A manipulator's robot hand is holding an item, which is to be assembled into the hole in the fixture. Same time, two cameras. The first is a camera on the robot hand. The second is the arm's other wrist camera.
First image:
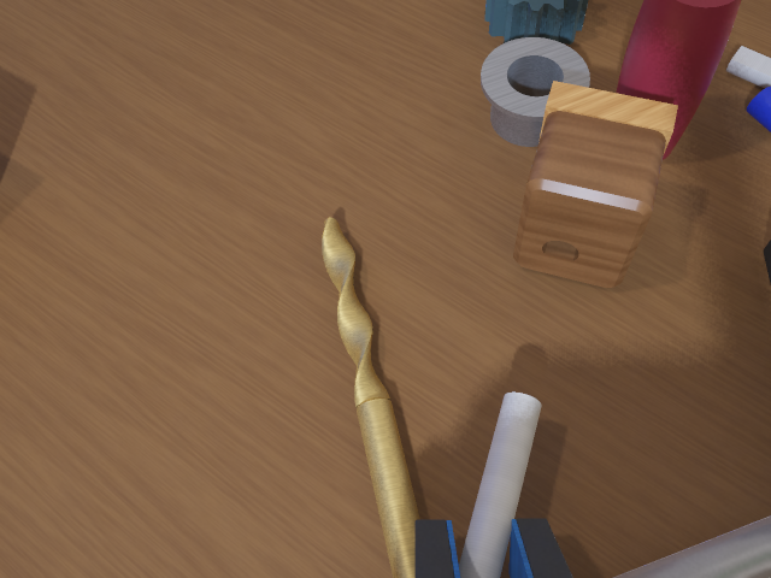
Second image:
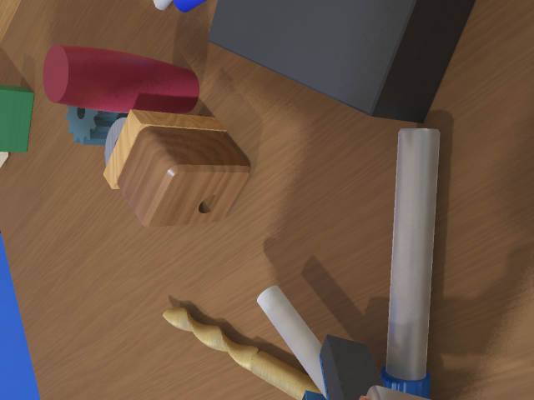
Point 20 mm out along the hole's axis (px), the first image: (544,315)
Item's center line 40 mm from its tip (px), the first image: (479,570)
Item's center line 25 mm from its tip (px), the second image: (310,353)
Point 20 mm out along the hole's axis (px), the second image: (236,240)
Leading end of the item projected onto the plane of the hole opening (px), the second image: (202,204)
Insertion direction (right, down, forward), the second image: [-0.54, -0.67, 0.51]

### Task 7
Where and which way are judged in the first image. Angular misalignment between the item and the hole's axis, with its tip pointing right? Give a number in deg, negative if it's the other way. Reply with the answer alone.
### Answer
0.0
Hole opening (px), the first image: (560,251)

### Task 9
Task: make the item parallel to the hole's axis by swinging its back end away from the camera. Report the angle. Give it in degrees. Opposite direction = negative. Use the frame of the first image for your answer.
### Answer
0.0

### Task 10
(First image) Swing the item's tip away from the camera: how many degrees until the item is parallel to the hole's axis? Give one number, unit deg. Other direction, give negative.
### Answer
0.0
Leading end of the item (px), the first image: (522,401)
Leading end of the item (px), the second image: (267,294)
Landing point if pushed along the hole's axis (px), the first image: (562,244)
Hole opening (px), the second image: (209,204)
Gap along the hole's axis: 45.6 mm
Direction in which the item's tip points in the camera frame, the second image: [-0.54, -0.67, 0.51]

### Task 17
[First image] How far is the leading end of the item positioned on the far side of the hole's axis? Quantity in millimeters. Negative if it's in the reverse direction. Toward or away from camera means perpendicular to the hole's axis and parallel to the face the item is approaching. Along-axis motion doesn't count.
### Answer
-3.5

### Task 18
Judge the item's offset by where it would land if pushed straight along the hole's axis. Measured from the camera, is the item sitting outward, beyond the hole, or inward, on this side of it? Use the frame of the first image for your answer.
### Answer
Inward

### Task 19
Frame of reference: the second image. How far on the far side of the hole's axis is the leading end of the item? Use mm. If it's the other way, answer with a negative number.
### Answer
-2.7

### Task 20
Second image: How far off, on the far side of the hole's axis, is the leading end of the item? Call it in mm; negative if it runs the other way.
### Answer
-2.7
